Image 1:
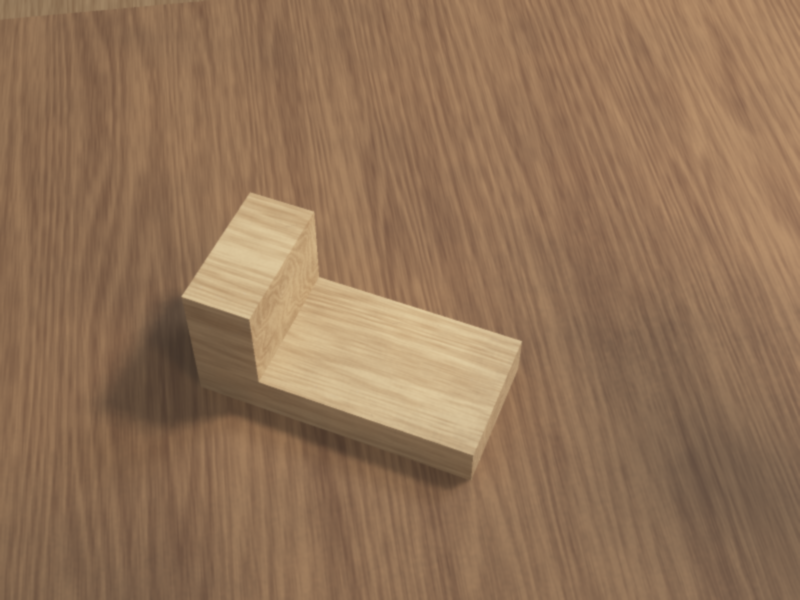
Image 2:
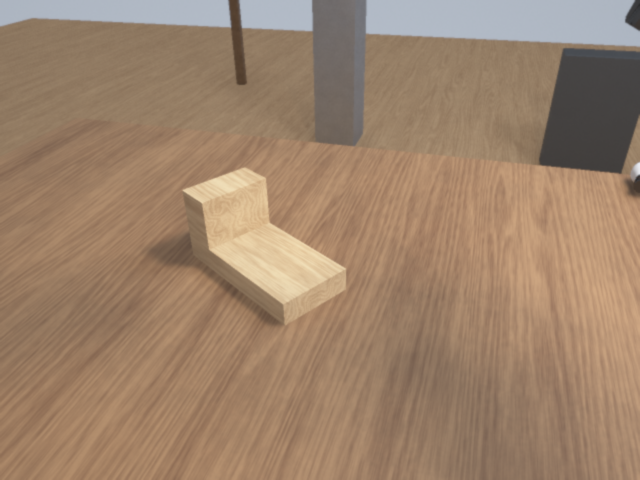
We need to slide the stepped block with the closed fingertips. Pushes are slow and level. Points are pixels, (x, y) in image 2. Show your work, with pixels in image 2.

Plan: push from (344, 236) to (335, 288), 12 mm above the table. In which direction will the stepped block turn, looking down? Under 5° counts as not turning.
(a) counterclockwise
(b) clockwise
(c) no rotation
Center of mass: (251, 242)
Looking along the push, its line passes 65 mm left of the center of mass.
Pushing on the left turns it clockwise.
Answer: b
